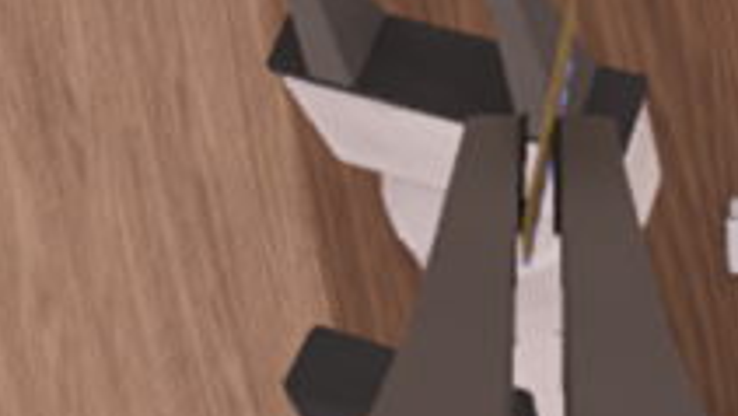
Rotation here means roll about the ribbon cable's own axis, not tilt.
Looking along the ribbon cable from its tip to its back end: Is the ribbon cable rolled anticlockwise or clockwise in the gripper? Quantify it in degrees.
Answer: Anticlockwise, 11°
